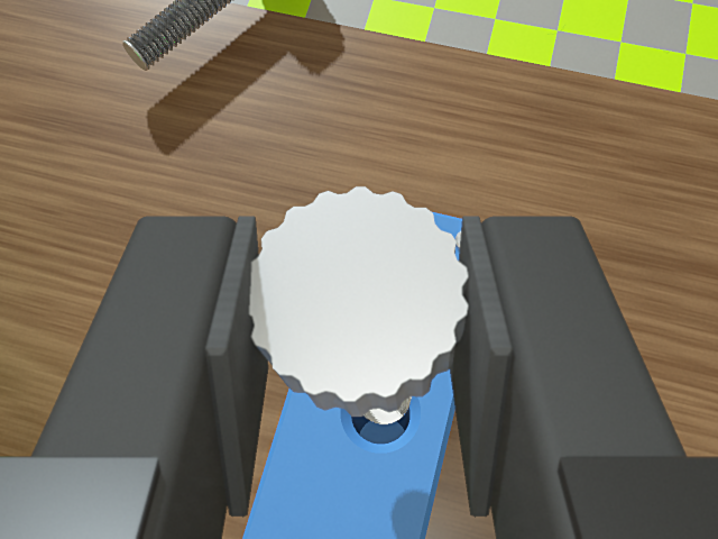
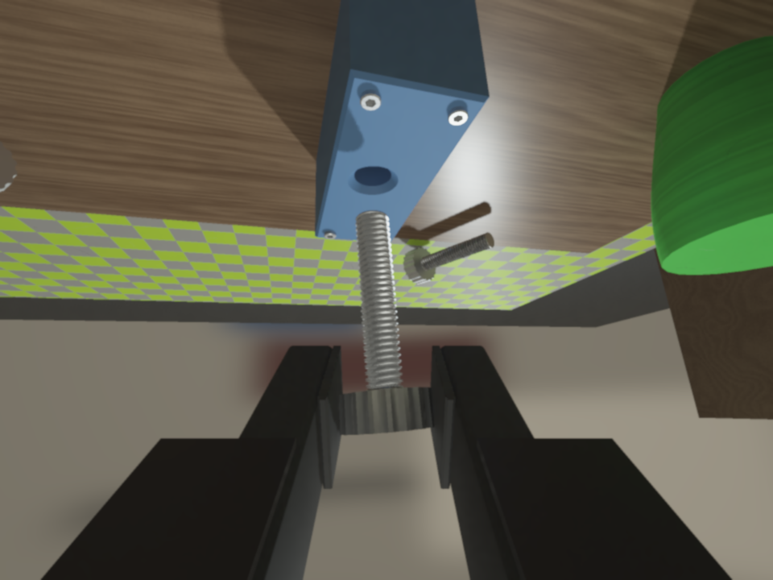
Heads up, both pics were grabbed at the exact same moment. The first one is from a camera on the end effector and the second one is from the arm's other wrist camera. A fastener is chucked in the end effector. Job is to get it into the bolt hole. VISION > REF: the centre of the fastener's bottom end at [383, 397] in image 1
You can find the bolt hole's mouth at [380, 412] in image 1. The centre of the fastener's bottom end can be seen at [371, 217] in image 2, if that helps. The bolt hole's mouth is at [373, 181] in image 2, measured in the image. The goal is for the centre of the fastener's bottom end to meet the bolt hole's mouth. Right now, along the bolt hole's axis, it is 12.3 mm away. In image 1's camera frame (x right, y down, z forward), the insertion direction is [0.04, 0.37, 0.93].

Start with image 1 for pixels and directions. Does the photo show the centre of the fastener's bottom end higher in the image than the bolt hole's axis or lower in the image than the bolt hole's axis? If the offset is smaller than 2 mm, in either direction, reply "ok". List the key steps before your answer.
Leading end at [383, 397], bolt hole at [380, 412]
Gap along the axis ≈ 12.3 mm
Pushed straight in, it lands at [384, 411]
Its miss has a component of 1.2 px up in the image
Scale that way ≈ 5.2 px/mm
Offset = 1.2 / 5.2 = 0.2 mm
Answer: ok

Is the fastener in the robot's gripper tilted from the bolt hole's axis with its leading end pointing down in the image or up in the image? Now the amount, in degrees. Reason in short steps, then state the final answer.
Leading end at [383, 397]
50 mm back along its center line: [362, 314]
If it were straight, that would be at [379, 306]
The difference has a component of 8.3 px down in the image
At about 8.06 px/mm, that's 8.3 / 8.06 = 1.0 mm
Its back end leans asin(1.0 / 50) = 1° that way, so its leading end points up in the image
Answer: up, 1°

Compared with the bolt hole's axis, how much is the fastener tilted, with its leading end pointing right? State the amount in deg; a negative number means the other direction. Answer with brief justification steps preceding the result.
Leading end at [383, 397]
50 mm back along its center line: [362, 314]
If it were straight, that would be at [379, 306]
The difference has a component of 17.2 px left
At about 8.48 px/mm, that's 17.2 / 8.48 = 2.0 mm
Its back end leans asin(2.0 / 50) = 2° that way, so its leading end points right
Answer: 2
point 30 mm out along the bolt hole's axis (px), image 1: [377, 374]
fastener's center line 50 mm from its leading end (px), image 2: [385, 391]
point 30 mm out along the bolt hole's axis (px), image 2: [376, 273]
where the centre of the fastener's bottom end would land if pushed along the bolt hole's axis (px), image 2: [370, 182]

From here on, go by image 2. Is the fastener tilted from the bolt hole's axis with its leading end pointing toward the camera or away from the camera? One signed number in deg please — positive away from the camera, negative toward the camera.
1
